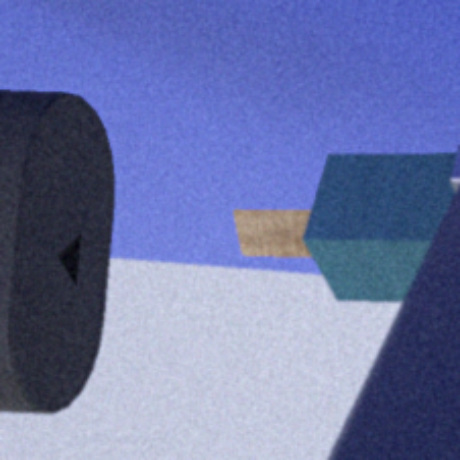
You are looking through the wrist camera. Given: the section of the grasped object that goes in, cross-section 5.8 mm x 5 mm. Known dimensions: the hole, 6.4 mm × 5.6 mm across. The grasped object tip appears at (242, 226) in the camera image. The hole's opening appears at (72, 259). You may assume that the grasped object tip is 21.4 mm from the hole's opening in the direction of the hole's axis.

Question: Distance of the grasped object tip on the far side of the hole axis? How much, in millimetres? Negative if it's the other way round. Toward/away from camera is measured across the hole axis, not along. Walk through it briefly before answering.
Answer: Tip at (242, 226), hole at (72, 259)
Gap along the axis ≈ 21.4 mm
Pushed straight in, it lands at (56, 218)
Its miss has a component of 17.9 px towards the camera
Scale that way ≈ 3.96 px/mm
Offset = 17.9 / 3.96 = 4.5 mm
So: -4.5
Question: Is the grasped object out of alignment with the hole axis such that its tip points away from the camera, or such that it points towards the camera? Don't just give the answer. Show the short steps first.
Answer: If it were straight, the grasped object would be seen about 73° from end-on
It's seen about 63° from end-on
Its tail end leans 73 - 63 = 10° towards the camera, so its tip points away from the camera
So: away
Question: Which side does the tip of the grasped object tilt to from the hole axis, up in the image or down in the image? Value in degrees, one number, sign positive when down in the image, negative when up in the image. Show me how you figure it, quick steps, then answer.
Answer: Tip at (242, 226)
20 mm back along its center line: (412, 229)
If it were straight, that would be at (419, 234)
The difference has a component of 4.3 px up in the image
At about 9.04 px/mm, that's 4.3 / 9.04 = 0.5 mm
Its tail end leans asin(0.5 / 20) = 1° that way, so its tip points down in the image
So: 1
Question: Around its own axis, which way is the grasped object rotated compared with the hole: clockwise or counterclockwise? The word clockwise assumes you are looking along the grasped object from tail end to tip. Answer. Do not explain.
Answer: clockwise
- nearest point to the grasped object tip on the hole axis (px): (252, 267)
